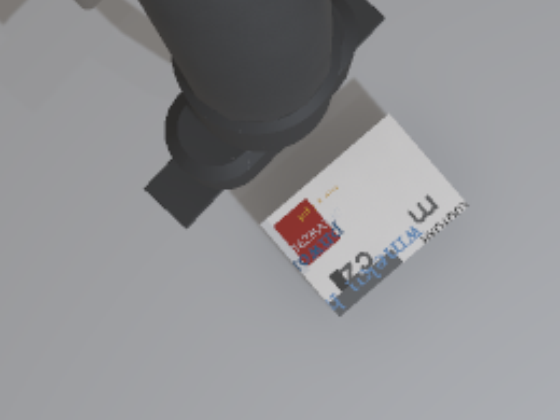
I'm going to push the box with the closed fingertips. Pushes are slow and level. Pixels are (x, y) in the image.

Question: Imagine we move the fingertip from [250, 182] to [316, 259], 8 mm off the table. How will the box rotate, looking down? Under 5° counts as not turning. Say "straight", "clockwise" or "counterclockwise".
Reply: counterclockwise
